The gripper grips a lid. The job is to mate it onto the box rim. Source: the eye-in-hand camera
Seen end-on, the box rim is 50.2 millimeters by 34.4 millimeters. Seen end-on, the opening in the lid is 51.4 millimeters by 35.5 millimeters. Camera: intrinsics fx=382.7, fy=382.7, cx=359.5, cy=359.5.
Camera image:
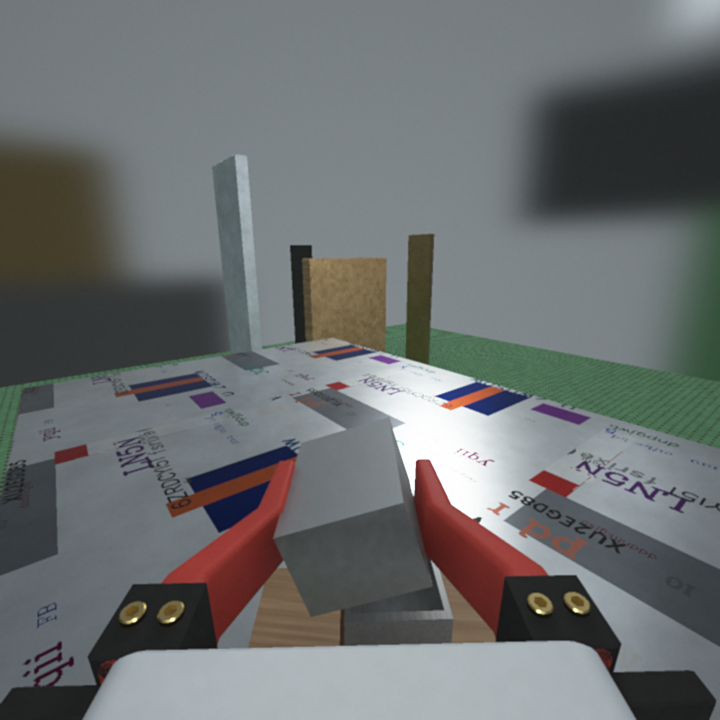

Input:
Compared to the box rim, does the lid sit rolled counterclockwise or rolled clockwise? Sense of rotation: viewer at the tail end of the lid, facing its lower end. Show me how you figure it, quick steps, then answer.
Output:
Across its lower end, its midline runs from (320, 550) to (419, 523)
Matched to the box rim, that would run from (319, 551) to (419, 522)
So it's rolled about 2° clockwise
Final answer: clockwise

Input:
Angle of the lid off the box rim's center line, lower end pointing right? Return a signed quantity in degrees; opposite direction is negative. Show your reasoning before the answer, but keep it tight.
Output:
Lower end at (369, 536)
30 mm back along its center line: (342, 469)
If it were straight, that would be at (368, 464)
The difference has a component of 25.8 px left
At about 2.85 px/mm, that's 25.8 / 2.85 = 9.1 mm
Its tail end leans asin(9.1 / 30) = 18° that way, so its lower end points right
Final answer: 18

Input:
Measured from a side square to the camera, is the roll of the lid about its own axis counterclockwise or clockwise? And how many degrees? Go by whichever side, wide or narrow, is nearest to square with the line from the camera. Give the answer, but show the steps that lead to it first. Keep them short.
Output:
Across its lower end, its midline runs from (320, 550) to (419, 523)
Square to the camera, that would run from (320, 559) to (416, 515)
So it's rolled about 14° clockwise
Final answer: clockwise, 14°

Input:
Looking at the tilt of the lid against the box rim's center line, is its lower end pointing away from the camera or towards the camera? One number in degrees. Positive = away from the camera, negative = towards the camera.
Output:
3

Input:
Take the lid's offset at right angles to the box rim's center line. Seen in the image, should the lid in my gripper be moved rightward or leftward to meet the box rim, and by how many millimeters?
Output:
Rightward, 8.0 mm

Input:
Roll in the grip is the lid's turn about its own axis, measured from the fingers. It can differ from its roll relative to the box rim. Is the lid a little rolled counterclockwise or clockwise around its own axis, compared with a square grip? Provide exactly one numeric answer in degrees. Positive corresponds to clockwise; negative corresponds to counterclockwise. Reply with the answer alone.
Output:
1
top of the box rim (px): (390, 559)
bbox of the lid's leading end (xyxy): [311, 479, 432, 618]
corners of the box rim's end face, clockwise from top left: (345, 516), (423, 514), (453, 618), (344, 622)
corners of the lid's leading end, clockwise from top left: (326, 503), (409, 479), (432, 587), (311, 618)
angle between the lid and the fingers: 91°
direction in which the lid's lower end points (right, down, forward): [0.31, 0.91, 0.28]
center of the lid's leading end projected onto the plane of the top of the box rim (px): (369, 558)
